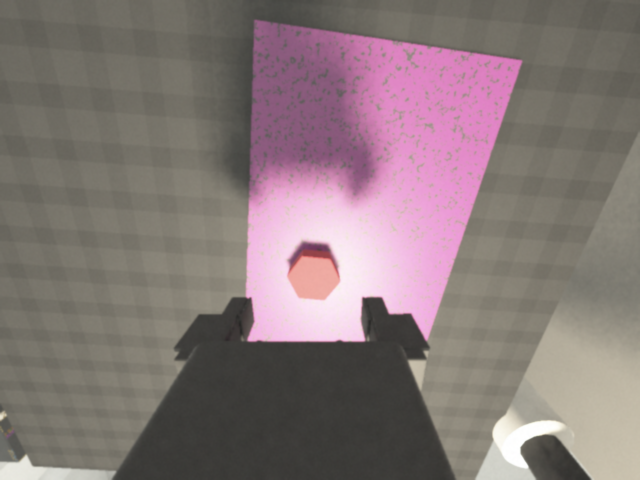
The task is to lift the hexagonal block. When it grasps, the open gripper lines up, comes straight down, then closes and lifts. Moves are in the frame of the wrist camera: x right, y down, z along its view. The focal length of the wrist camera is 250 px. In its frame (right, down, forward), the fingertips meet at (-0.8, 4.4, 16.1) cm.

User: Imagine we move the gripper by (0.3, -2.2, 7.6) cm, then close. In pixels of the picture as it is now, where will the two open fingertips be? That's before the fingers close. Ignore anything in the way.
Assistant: (277, 263) and (350, 263)

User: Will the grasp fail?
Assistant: Yes.
